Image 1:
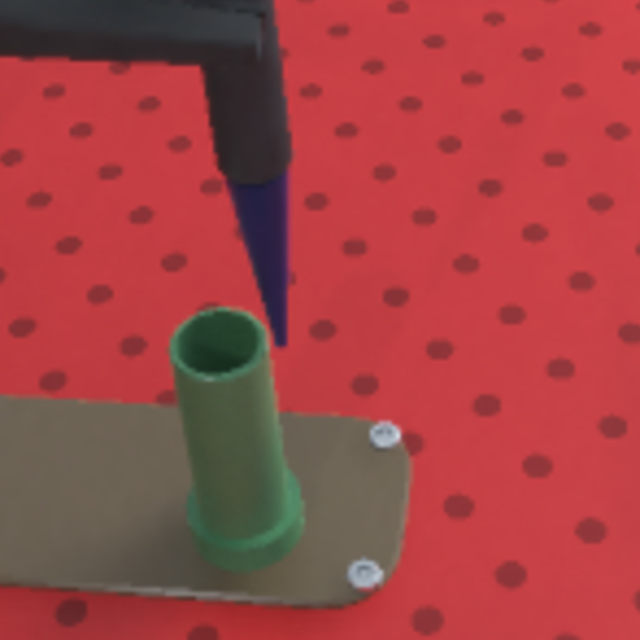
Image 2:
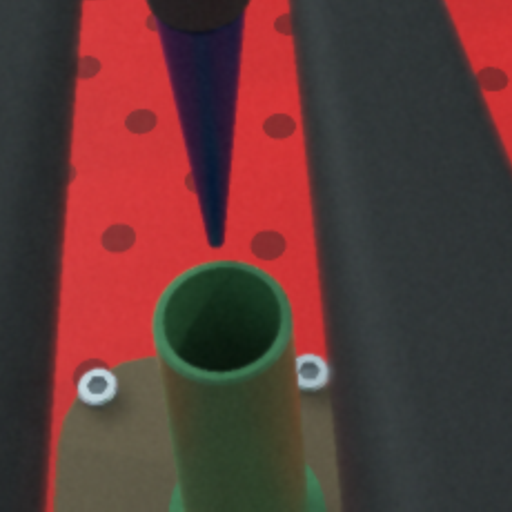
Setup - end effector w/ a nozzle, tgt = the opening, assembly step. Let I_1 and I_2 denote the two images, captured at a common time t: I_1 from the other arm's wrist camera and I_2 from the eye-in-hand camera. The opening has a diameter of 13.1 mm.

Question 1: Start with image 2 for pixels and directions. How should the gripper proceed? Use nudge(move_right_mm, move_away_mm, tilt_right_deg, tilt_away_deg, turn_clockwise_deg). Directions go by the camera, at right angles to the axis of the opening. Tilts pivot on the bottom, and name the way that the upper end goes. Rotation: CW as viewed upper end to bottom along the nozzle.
nudge(-0.4, -9.9, -2, 0, 0)

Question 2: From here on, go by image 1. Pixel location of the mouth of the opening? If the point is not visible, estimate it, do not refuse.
x=218, y=342

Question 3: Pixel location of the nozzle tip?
x=281, y=343

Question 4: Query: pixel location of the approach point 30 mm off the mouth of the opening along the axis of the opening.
x=194, y=198

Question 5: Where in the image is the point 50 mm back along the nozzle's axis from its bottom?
x=246, y=98

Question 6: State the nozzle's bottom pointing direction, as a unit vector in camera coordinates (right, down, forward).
[0.05, 0.75, 0.66]

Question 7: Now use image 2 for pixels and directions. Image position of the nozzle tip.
x=216, y=241

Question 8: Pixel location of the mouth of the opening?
x=222, y=317

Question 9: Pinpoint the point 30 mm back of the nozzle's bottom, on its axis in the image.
x=203, y=56

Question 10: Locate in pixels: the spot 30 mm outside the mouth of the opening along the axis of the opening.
x=198, y=131

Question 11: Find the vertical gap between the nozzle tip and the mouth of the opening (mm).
0 mm

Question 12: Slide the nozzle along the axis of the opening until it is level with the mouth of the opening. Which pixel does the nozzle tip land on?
x=216, y=242

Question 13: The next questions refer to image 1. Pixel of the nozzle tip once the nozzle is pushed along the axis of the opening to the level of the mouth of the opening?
x=281, y=344
